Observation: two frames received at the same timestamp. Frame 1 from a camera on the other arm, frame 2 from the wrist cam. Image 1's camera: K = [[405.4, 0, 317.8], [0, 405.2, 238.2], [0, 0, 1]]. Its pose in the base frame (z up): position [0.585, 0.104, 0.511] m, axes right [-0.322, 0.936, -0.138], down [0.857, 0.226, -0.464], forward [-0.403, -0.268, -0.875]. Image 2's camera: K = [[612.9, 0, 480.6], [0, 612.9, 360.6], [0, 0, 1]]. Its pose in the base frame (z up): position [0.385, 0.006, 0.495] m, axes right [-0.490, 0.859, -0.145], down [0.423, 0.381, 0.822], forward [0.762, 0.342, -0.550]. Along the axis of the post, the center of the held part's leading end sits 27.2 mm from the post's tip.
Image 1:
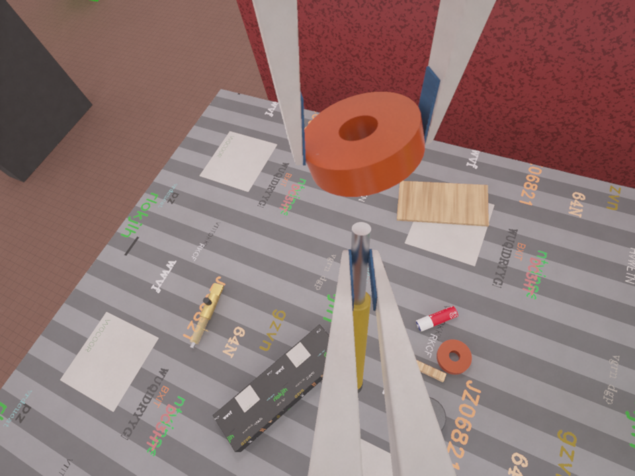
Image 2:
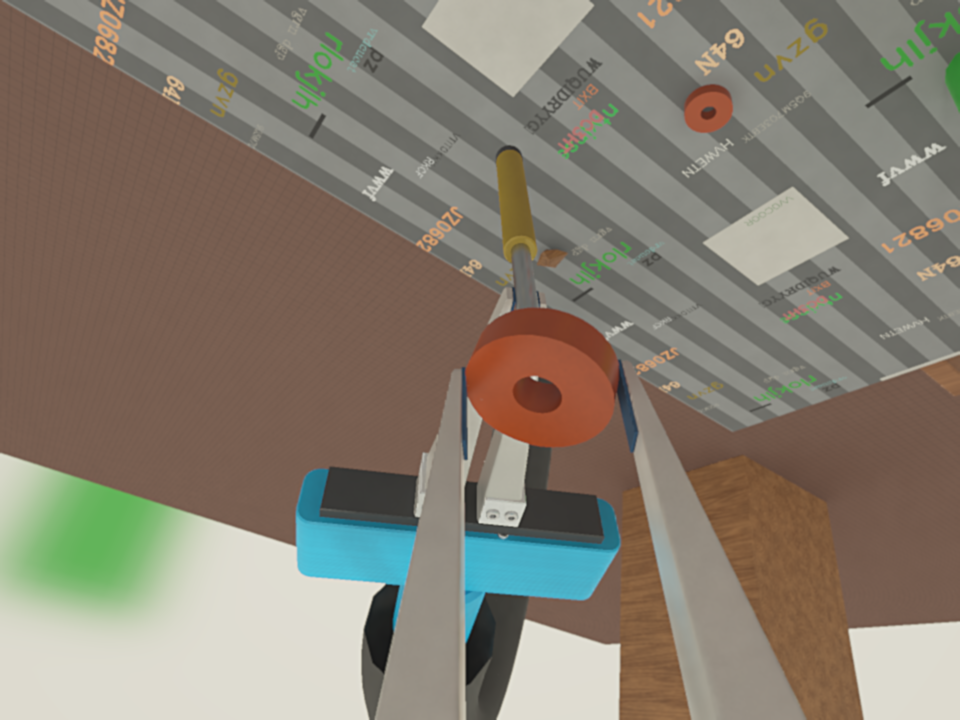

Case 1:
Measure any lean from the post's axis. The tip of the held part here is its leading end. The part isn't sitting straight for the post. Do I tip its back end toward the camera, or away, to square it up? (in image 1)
Away
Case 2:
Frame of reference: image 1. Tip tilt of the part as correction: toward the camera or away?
As correction, the tip should be tilted 6° toward the camera.
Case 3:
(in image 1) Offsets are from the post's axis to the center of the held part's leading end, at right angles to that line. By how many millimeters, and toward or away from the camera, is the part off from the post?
6.7 mm away from the camera.
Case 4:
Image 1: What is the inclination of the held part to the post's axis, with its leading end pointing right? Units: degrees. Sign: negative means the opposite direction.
15
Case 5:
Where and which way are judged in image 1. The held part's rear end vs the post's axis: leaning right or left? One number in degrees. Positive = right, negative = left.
-15
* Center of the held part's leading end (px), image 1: (366, 156)
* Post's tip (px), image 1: (361, 228)
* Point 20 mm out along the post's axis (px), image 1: (364, 185)
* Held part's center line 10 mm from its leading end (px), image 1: (359, 131)
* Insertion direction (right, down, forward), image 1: [0.03, 0.71, 0.71]
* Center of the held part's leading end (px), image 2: (545, 365)
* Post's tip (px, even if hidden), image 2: (529, 323)
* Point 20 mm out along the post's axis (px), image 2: (534, 366)
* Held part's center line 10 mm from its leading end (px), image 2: (538, 391)
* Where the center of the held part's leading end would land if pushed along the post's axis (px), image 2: (537, 306)
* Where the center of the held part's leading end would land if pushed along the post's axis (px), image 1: (362, 216)
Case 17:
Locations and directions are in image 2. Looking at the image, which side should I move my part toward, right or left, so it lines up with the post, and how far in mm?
Left, 3.0 mm
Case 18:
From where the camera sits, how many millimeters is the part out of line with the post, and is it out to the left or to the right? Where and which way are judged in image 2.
3.0 mm, to the right
